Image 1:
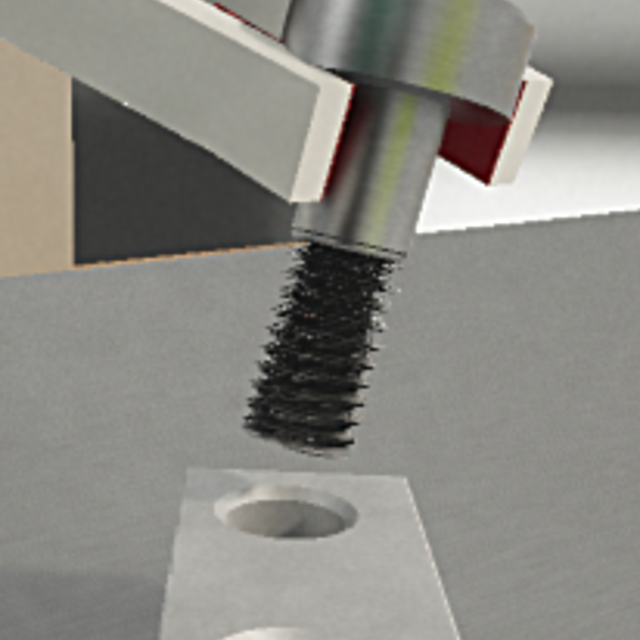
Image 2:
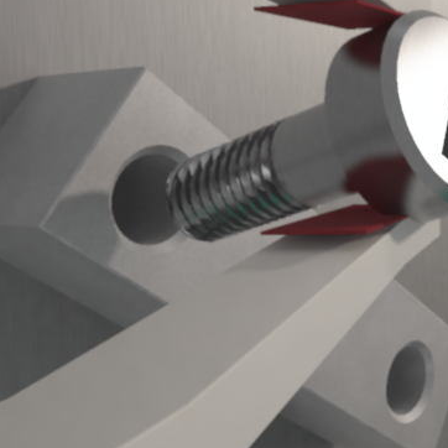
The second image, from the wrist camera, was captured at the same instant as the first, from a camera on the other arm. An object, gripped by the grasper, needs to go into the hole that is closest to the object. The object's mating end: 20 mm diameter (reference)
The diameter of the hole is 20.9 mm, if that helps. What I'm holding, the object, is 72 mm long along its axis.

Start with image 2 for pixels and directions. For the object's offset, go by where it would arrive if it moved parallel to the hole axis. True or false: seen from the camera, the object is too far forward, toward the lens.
False
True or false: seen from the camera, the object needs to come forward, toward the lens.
True
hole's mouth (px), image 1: (285, 510)
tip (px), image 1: (295, 442)
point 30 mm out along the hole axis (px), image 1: (295, 342)
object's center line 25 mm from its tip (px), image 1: (334, 297)
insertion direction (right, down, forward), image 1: [0.00, 0.94, 0.35]
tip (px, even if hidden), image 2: (202, 199)
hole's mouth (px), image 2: (158, 199)
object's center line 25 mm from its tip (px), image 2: (280, 170)
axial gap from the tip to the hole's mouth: 13 mm
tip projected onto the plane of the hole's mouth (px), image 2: (164, 198)
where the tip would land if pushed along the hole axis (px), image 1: (291, 513)
